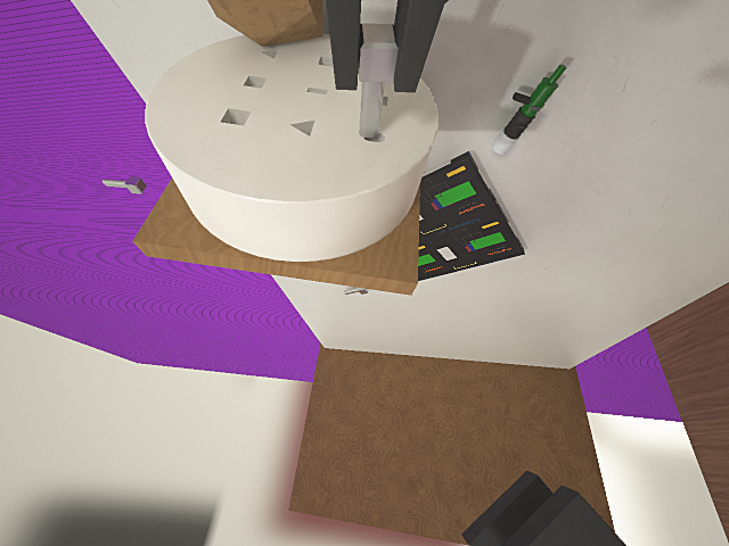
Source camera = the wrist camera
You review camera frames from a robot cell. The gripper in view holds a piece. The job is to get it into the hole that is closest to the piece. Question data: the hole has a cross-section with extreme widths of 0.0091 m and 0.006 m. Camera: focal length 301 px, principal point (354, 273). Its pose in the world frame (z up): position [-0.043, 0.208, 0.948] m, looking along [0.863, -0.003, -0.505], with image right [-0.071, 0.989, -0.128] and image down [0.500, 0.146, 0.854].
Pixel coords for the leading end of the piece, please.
(368, 133)

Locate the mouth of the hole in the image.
(373, 137)

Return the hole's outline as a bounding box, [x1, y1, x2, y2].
[363, 131, 384, 142]

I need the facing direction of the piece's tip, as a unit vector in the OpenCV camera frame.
[-0.04, 0.38, 0.93]

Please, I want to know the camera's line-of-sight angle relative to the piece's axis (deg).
47.3°

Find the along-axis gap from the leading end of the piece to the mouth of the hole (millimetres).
1 mm

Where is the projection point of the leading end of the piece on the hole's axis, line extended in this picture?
(374, 135)

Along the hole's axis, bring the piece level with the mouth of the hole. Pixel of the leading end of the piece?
(368, 134)

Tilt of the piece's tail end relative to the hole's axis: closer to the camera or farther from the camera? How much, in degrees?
closer, 8.1°

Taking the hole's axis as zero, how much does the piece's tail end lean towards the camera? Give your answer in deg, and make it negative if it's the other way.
8.1

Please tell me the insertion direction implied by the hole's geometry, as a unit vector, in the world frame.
[1.00, 0.00, 0.00]

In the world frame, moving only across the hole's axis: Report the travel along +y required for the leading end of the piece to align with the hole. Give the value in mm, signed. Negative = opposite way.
2

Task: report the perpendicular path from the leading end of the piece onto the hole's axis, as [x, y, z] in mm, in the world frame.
[0.0, 2.4, 1.0]

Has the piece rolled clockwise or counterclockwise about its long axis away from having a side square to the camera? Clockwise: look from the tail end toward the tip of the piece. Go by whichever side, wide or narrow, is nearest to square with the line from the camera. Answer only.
counterclockwise

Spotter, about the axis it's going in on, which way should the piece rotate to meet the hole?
Clockwise

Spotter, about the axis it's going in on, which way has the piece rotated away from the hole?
Counterclockwise

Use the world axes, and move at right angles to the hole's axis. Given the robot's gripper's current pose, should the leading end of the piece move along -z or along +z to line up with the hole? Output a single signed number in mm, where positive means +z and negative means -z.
1
